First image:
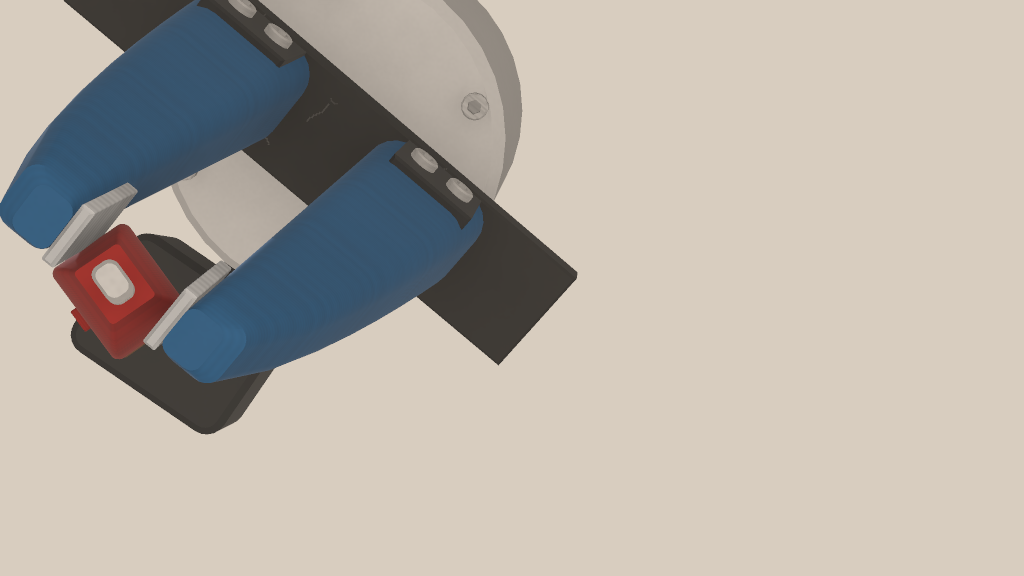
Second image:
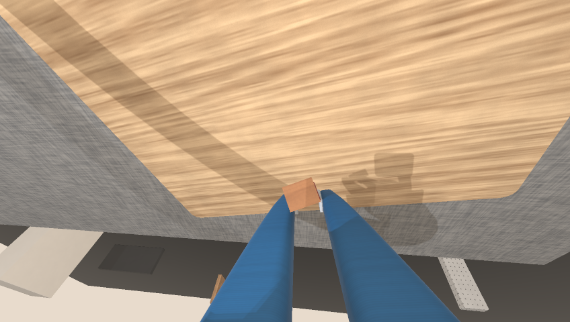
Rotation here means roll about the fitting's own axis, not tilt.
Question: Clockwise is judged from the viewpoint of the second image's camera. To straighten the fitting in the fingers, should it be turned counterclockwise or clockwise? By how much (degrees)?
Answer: 14 degrees clockwise
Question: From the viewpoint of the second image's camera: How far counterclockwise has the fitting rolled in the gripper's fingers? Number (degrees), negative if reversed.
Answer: 14
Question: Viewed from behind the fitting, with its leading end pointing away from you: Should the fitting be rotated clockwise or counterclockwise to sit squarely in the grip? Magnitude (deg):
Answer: 14 degrees clockwise
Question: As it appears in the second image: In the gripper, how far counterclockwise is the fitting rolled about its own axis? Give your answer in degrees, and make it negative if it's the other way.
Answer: 14
